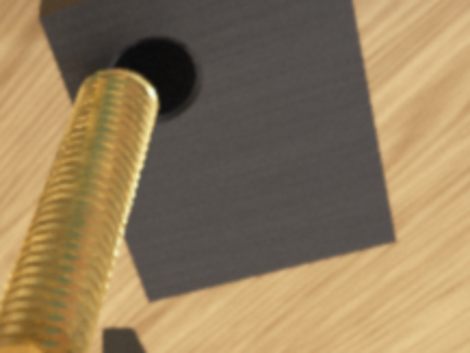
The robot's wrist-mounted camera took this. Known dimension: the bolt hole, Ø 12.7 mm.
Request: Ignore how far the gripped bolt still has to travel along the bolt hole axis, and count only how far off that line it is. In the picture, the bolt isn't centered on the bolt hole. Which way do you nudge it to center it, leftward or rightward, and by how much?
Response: Rightward, 5 mm

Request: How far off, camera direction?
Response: 1 mm too far from the camera.

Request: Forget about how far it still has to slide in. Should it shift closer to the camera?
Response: Yes

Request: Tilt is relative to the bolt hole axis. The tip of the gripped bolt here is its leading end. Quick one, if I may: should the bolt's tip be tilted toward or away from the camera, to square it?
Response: Away

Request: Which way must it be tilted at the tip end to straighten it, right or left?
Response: left

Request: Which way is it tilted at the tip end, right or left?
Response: right

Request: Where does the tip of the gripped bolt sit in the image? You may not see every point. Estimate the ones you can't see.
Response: (118, 101)

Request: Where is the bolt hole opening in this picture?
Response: (153, 81)

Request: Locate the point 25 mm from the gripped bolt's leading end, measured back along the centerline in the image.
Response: (82, 208)

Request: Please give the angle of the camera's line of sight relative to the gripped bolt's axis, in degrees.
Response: 35

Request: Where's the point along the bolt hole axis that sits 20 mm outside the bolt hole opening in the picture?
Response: (160, 150)

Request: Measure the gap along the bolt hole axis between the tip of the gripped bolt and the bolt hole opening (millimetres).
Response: 3

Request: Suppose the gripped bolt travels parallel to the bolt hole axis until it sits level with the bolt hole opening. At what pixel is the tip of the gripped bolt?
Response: (117, 92)
